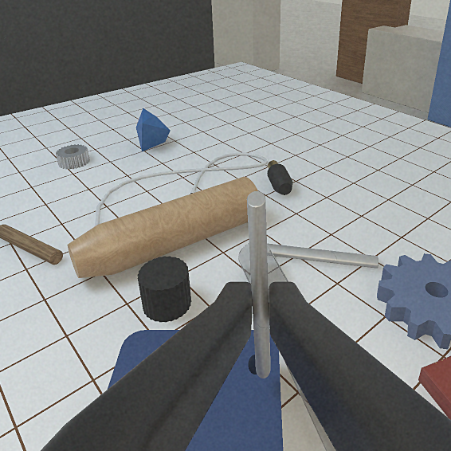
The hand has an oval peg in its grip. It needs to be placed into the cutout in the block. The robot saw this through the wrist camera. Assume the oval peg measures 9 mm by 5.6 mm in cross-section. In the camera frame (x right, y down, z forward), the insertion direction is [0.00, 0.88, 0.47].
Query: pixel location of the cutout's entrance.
[255, 364]

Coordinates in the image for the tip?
[263, 368]

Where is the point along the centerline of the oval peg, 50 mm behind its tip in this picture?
[258, 262]

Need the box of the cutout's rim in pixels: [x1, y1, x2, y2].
[248, 354, 262, 374]

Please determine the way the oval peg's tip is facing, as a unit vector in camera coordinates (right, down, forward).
[0.03, 0.89, 0.46]

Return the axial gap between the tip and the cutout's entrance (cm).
0.99 cm

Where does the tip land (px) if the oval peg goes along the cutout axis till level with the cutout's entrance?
[263, 385]

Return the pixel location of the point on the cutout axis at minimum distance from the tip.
[255, 347]

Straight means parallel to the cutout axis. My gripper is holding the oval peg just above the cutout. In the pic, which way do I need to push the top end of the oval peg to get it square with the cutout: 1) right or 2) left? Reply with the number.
1

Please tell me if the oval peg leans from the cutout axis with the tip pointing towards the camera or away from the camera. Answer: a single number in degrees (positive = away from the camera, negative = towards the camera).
-1

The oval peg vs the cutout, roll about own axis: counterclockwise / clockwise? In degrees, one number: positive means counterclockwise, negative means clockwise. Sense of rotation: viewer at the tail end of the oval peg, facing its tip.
0

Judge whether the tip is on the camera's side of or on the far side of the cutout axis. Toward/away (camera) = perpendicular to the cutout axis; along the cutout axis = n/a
camera's side

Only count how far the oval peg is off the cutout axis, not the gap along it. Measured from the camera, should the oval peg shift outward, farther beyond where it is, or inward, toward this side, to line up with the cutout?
Outward

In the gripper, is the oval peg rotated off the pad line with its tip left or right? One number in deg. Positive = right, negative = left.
2
